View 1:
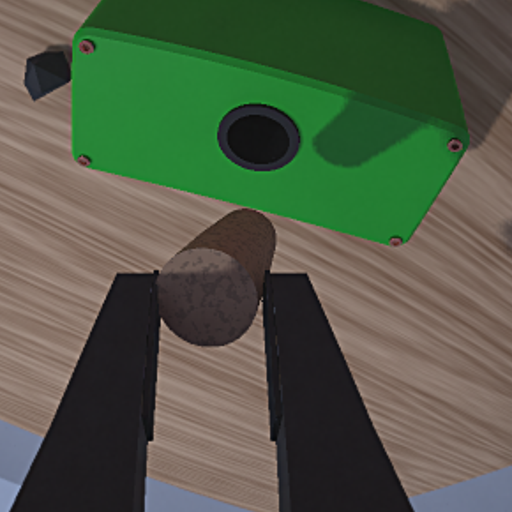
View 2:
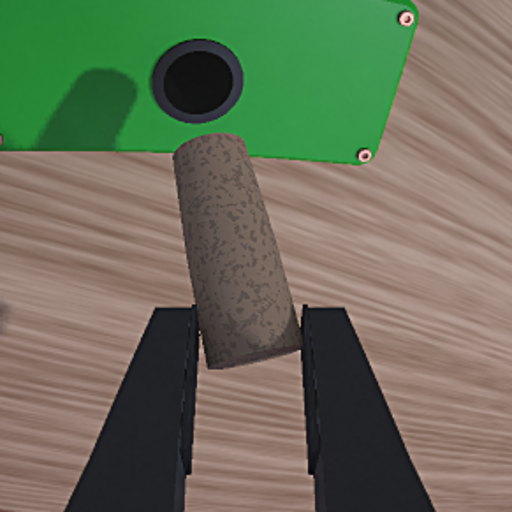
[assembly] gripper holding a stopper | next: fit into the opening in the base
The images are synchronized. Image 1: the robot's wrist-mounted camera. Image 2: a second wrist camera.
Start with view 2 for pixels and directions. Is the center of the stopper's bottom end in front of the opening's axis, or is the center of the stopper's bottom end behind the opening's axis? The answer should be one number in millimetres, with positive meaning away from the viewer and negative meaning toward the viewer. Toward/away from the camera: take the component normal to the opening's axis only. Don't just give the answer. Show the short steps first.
View 2: tip at (208, 151), opening at (198, 83)
View 1: tip at (246, 238), opening at (258, 140)
Let g be the gap along the axis, d the offset away from view 2's camera, and s the offset to the right in view 2
s ≈ -1.9 mm
In view 2 it looks 15.0 mm out along the axis: 0.39 g + 0.92 d + 0.01 s = 15.0
In view 1 it looks 25.5 mm out along the axis: 0.63 g - 0.75 d + 0.23 s = 25.5
Solving: g = 40.3 mm, d = -0.7 mm
Final answer: -0.7

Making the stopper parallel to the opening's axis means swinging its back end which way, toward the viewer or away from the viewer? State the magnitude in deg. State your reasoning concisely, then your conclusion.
If it were straight, the stopper would be seen about 30° from end-on
It's seen about 63° from end-on
Its back end leans 63 - 30 = 33° away from the viewer, so its tip points toward the viewer
Final answer: toward, 33°

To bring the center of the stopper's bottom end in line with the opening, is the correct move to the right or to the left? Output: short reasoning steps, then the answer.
Tip at (208, 151), opening at (198, 83)
Gap along the axis ≈ 40.5 mm
Pushed straight in, it lands at (191, 82)
Its miss has a component of 7.0 px to the left
Scale that way ≈ 3.64 px/mm
Offset = 7.0 / 3.64 = 1.9 mm
Final answer: right
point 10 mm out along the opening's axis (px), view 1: (253, 161)
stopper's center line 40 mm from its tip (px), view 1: (211, 289)
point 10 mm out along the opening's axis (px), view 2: (202, 97)
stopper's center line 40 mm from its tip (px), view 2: (249, 330)
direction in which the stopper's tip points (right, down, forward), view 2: [-0.22, -0.96, 0.18]
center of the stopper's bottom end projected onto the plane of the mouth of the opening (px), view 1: (264, 142)

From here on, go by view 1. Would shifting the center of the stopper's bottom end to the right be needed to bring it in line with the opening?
no
